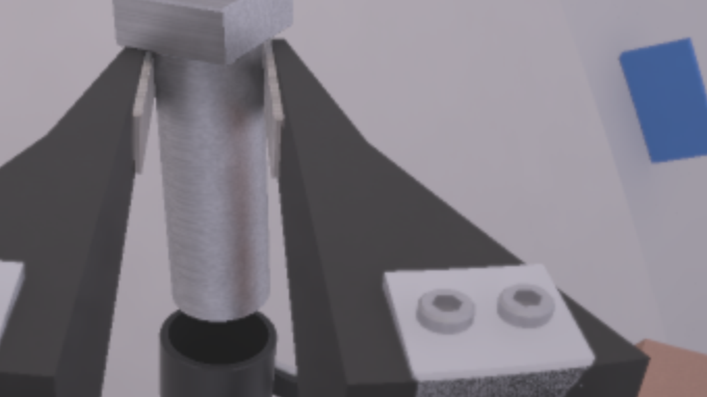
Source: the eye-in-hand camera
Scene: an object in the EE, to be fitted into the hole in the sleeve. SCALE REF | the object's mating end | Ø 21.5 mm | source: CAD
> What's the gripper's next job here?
Tilt the object's tail end 4° right, pivoting on its leading end. Then guide it straight in.
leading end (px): (221, 291)
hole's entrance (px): (218, 333)
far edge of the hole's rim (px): (219, 304)
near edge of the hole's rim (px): (217, 364)
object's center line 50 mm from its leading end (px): (209, 85)
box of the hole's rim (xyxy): [168, 304, 268, 364]
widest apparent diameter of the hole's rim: 101 px
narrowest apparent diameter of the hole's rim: 60 px
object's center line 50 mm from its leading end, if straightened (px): (228, 85)
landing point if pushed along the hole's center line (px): (219, 333)
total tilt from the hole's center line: 4°
